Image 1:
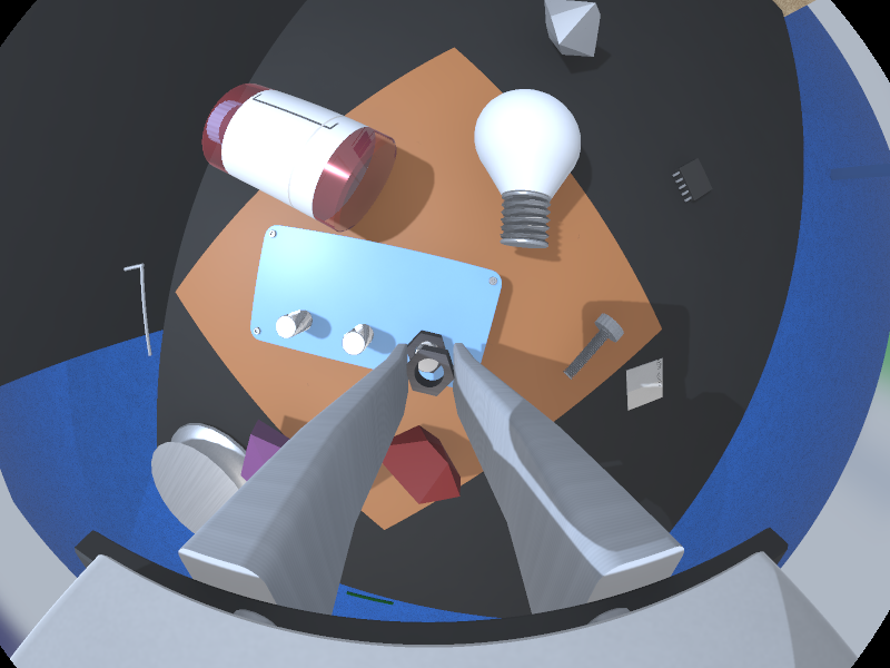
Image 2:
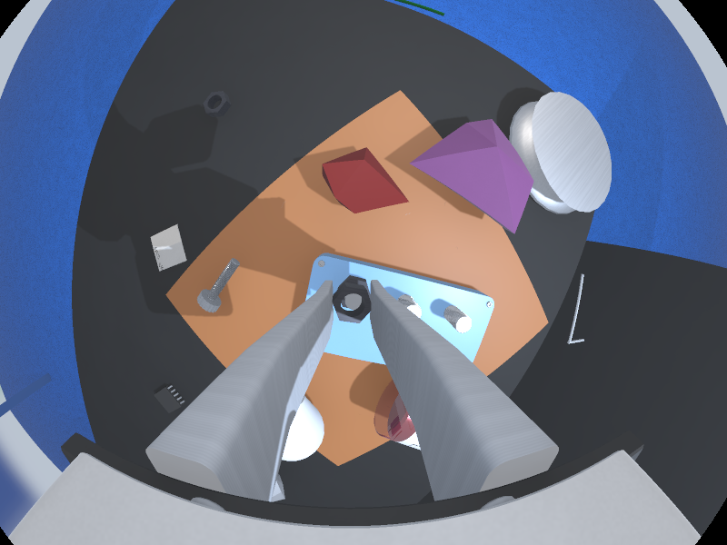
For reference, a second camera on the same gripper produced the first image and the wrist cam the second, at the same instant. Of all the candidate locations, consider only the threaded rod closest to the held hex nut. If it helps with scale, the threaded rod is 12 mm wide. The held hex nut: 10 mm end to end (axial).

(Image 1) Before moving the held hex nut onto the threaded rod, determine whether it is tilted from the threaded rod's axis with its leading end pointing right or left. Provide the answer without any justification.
right

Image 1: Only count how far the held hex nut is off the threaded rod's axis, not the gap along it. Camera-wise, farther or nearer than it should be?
Farther

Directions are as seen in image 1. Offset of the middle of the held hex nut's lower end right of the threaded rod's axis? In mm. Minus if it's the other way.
+2.4

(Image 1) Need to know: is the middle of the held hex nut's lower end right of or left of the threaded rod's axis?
right
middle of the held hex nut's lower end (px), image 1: (432, 366)
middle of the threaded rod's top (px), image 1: (426, 360)
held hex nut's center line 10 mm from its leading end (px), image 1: (429, 373)
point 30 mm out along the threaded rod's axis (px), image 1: (426, 381)
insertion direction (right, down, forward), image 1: [-0.01, -0.22, 0.98]
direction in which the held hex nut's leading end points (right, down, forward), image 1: [0.13, -0.21, 0.97]
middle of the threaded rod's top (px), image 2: (354, 300)
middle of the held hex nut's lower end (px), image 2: (350, 299)
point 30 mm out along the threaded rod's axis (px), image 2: (355, 318)
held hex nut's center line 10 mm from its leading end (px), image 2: (352, 305)
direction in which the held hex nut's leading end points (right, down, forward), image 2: [-0.15, -0.22, 0.96]
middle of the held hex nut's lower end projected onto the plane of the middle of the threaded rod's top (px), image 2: (350, 298)
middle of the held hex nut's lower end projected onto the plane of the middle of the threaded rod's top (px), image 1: (432, 364)
